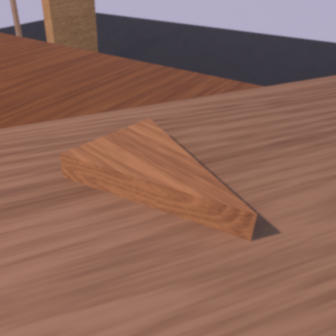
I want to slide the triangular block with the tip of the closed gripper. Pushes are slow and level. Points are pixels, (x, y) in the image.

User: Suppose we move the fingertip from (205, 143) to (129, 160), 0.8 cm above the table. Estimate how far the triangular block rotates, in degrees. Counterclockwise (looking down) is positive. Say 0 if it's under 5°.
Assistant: 27
